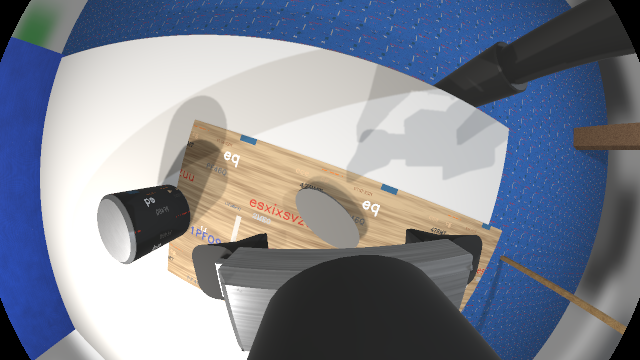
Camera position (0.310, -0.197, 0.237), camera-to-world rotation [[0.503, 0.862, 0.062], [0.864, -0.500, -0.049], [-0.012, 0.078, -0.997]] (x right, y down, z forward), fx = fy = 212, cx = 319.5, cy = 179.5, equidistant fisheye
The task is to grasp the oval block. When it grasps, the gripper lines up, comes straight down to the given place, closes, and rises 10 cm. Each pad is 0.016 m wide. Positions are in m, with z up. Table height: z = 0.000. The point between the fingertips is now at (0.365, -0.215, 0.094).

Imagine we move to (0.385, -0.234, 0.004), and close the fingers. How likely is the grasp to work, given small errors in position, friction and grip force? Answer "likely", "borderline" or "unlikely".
borderline

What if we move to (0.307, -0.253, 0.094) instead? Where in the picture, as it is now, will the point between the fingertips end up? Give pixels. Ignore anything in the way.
(252, 199)

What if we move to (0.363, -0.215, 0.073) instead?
(335, 231)

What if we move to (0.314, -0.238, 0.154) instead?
(242, 220)
